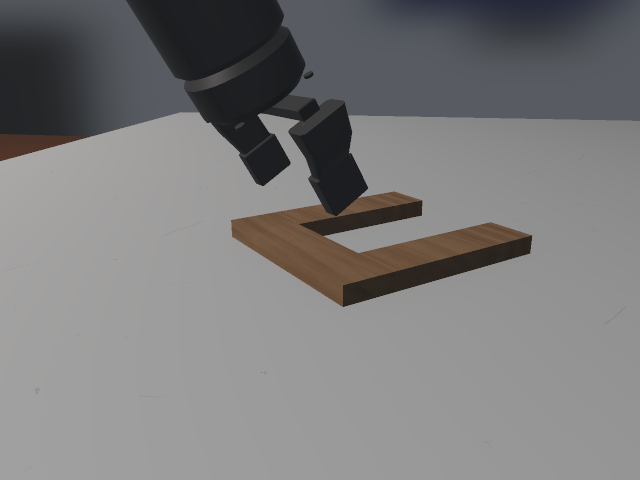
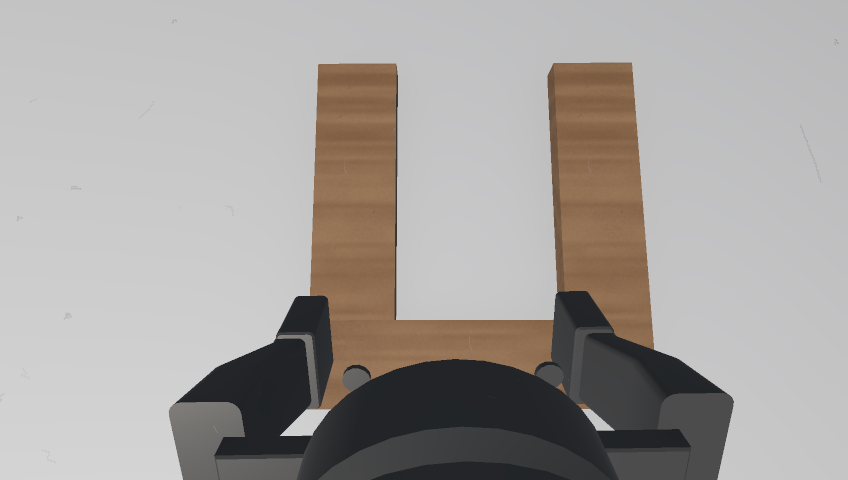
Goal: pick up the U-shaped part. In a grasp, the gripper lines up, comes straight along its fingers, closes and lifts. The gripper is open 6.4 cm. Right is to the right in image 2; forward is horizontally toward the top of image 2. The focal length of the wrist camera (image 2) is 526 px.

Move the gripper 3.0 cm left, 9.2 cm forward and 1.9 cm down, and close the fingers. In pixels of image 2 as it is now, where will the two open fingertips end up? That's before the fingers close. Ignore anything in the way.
(264, 68) and (444, 64)

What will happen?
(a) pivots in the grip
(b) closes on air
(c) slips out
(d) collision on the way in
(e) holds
b

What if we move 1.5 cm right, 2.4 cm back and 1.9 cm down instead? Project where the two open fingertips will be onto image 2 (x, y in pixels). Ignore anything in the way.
(387, 408) and (590, 404)
